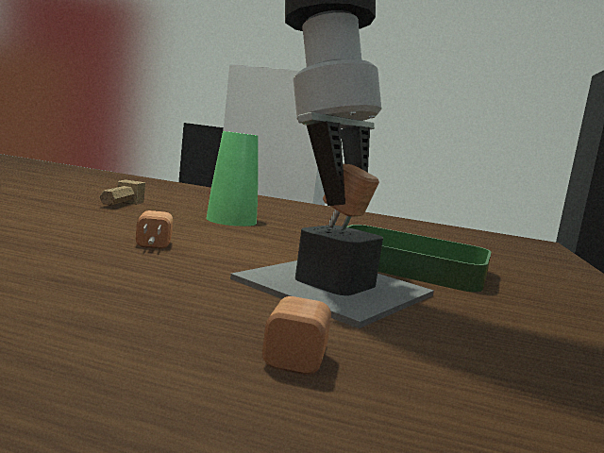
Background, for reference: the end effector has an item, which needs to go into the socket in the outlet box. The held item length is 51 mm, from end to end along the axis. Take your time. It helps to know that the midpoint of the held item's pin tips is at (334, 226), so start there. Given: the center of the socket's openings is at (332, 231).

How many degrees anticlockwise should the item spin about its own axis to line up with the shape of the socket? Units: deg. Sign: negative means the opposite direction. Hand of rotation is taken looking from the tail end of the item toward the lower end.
-3

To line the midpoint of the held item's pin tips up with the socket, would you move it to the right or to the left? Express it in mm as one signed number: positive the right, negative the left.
-1
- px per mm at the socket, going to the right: 1.2
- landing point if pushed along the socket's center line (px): (333, 231)
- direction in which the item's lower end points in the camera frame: [-0.38, 0.88, 0.30]

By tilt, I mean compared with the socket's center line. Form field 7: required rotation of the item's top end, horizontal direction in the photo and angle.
Left, 16°

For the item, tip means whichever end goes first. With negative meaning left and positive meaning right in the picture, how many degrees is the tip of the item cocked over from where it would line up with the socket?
-16°
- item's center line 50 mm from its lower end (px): (358, 172)

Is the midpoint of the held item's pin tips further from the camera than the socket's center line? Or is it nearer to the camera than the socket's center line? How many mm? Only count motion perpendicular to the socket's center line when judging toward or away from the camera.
Hard to tell from this view: somewhere between 15 mm nearer and 5 mm further. A closer look or another angle would help.
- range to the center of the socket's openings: 41.6 cm
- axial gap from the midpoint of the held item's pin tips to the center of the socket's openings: 5 mm
